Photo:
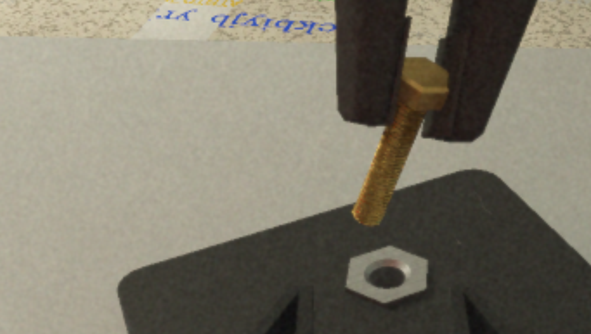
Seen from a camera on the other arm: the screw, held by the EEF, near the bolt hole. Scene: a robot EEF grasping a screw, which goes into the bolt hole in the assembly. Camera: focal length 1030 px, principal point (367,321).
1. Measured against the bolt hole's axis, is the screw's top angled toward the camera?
Yes
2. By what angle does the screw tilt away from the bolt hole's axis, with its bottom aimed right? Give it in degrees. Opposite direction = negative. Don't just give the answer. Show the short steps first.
Bottom at (366,216)
30 mm back along its center line: (417,90)
If it were straight, that would be at (360,75)
The difference has a component of 56.5 px right
At about 5.8 px/mm, that's 56.5 / 5.8 = 9.7 mm
Its top leans asin(9.7 / 30) = 19° that way, so its bottom points left
Answer: -19
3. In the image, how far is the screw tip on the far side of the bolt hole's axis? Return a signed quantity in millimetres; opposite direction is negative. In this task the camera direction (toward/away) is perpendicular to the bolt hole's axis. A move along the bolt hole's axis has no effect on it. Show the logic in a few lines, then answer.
Bottom at (366,216), bolt hole at (387,273)
Gap along the axis ≈ 14.6 mm
Pushed straight in, it lands at (369,274)
Its miss has a component of 0.7 px toward the camera
Scale that way ≈ 3.12 px/mm
Offset = 0.7 / 3.12 = 0.2 mm
Answer: -0.2
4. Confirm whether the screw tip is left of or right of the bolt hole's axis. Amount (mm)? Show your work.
Bottom at (366,216), bolt hole at (387,273)
Gap along the axis ≈ 14.6 mm
Pushed straight in, it lands at (369,274)
Its miss has a component of 17.6 px left
Scale that way ≈ 4.96 px/mm
Offset = 17.6 / 4.96 = 3.5 mm
Answer: Left, 3.5 mm
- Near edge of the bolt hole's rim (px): (387,285)
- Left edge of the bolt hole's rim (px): (368,274)
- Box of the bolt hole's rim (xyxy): [368, 262, 405, 285]
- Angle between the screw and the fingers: 40°
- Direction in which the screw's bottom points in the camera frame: [-0.29, 0.65, 0.70]
